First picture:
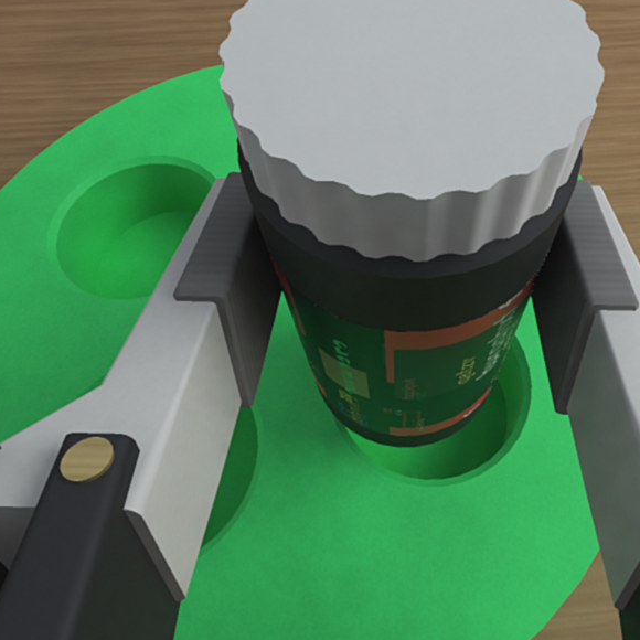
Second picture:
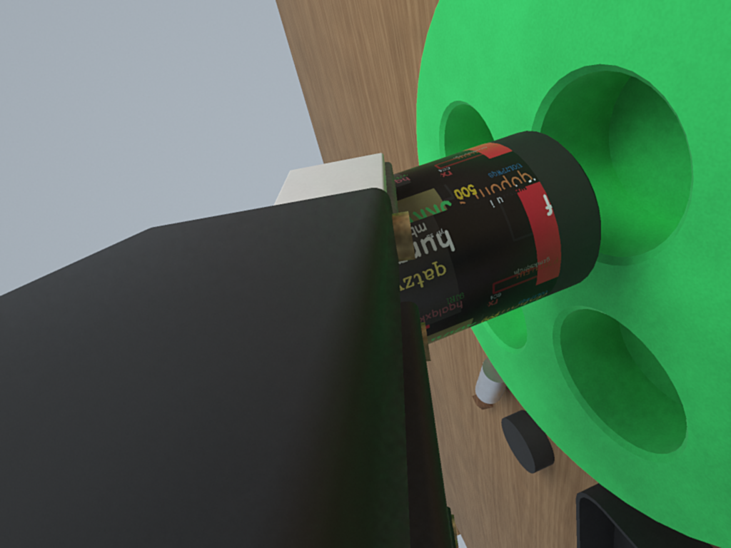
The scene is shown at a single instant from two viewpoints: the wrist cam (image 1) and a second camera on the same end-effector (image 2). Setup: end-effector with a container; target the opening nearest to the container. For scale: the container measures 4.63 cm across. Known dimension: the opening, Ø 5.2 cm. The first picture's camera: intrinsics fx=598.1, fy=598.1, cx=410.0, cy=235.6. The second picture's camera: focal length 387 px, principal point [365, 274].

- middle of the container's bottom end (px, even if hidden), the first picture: [405, 355]
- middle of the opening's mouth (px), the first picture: [429, 378]
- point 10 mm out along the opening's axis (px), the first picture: [431, 365]
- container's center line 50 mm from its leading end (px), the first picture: [407, 256]
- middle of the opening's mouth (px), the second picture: [592, 173]
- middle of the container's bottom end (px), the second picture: [542, 210]
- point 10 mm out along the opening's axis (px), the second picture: [562, 184]
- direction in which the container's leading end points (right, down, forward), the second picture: [0.93, -0.34, 0.13]
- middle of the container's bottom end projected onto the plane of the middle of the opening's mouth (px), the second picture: [586, 193]
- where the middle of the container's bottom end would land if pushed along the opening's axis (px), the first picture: [404, 375]
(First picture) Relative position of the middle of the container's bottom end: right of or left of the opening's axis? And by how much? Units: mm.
left, 6.9 mm
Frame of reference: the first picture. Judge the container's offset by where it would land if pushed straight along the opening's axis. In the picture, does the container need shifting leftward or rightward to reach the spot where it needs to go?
It needs shifting rightward.
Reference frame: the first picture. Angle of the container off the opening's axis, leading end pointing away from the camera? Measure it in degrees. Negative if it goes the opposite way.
0
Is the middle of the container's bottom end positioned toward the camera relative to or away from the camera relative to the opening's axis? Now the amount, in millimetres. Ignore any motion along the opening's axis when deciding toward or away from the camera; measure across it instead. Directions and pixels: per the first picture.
away, 0.3 mm
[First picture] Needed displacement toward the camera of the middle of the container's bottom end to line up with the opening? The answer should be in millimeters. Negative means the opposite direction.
0.3
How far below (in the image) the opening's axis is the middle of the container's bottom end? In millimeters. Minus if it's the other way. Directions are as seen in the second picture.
5.1
